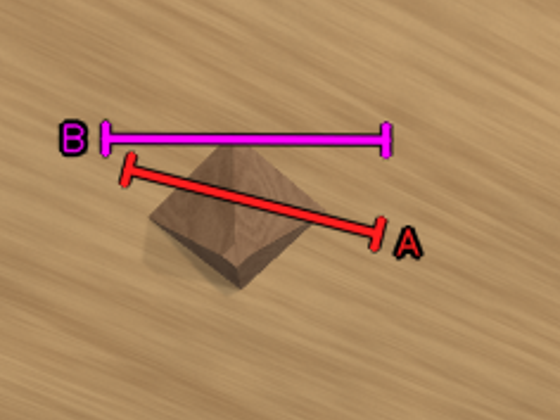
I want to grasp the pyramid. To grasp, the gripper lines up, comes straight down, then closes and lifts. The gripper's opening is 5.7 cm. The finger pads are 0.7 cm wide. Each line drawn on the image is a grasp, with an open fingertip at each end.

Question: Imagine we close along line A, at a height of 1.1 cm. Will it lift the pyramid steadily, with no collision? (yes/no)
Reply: no
